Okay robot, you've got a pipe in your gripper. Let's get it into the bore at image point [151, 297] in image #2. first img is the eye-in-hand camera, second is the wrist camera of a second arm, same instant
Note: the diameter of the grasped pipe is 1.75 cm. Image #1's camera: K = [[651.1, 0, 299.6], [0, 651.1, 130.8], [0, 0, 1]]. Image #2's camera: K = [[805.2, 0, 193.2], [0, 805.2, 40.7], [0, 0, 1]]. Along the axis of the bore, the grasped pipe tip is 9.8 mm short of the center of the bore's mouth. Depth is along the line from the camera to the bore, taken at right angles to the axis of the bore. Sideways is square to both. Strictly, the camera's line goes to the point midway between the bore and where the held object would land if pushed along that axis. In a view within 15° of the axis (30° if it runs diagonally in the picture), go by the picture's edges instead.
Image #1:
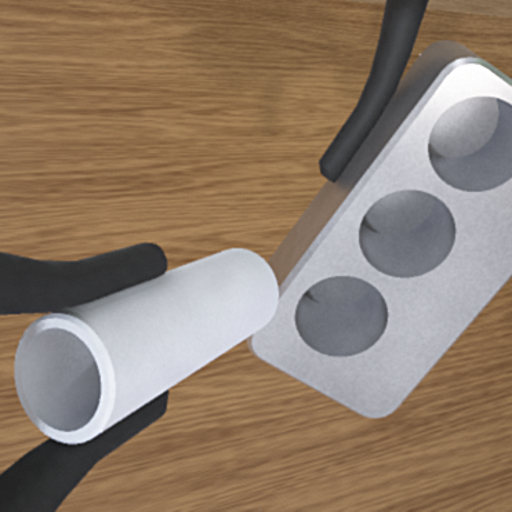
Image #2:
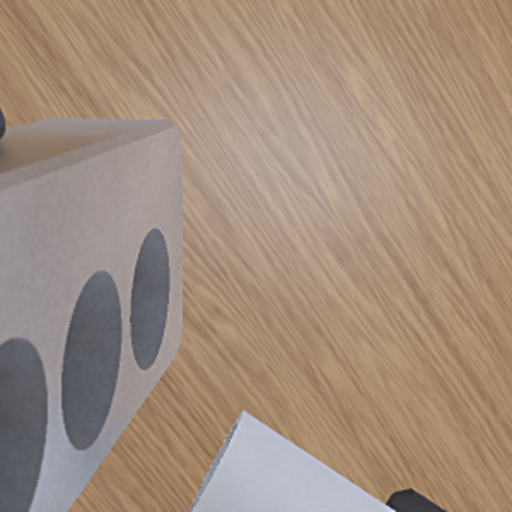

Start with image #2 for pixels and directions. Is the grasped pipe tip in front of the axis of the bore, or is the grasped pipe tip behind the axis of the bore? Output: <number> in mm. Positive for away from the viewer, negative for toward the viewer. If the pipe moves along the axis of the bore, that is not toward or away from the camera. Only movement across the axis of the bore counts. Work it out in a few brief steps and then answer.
Image #2: tip at (215, 463), bore at (151, 297)
Image #1: tip at (240, 290), bore at (341, 317)
Let g be the gap along the axis, d the offset away from image #2's camera, and s the offset downward in image #2
s ≈ 22.9 mm
In image #2 it looks 12.0 mm out along the axis: 0.96 g + 0.28 d - 0.02 s = 12.0
In image #1 it looks -20.1 mm across the axis (right is positive): -0.9 d - 0.43 s = -20.1
Solving: g = 9.7 mm, d = 11.4 mm
So: 11.4
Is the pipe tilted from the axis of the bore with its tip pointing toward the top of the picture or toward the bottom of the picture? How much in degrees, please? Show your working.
Tip at (215, 463)
10 mm back along its center line: (271, 501)
If it were straight, that would be at (279, 471)
The difference has a component of 32.9 px toward the bottom of the picture
At about 7.41 px/mm, that's 32.9 / 7.41 = 4.4 mm
Its tail end leans asin(4.4 / 10) = 26° that way, so its tip points toward the top of the picture
So: Up, 26°
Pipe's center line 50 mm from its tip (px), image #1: (66, 376)
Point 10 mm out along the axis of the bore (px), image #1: (345, 344)
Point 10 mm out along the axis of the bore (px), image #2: (213, 302)
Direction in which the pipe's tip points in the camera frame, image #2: [-0.85, -0.48, 0.21]
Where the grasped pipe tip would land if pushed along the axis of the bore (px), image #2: (155, 456)
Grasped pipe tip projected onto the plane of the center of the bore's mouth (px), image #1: (243, 266)
